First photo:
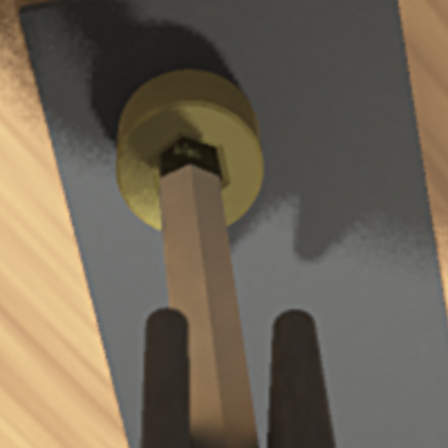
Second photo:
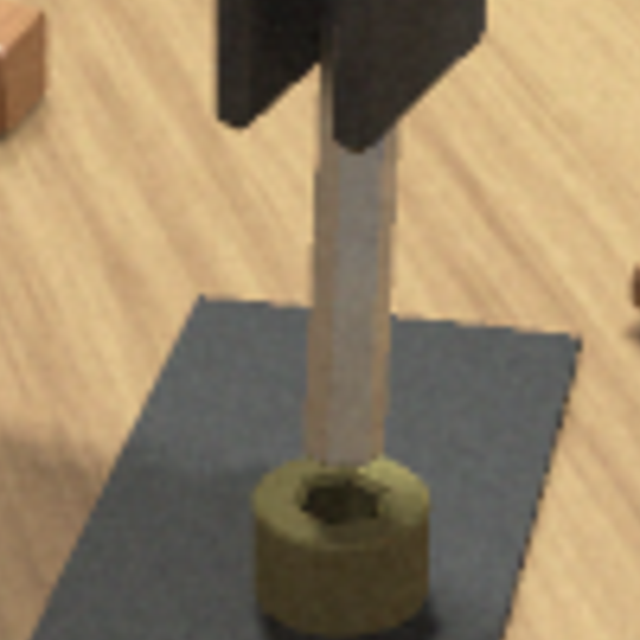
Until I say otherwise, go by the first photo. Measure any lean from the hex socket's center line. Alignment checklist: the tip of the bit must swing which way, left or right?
right
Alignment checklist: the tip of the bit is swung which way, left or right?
left
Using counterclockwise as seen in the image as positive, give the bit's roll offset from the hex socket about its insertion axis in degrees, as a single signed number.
-13
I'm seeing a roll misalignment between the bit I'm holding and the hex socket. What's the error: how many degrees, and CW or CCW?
13° CW
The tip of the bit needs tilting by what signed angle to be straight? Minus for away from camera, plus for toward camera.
-16°
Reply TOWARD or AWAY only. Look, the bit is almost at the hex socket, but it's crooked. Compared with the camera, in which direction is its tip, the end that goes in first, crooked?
TOWARD
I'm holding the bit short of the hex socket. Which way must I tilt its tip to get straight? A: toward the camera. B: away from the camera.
B
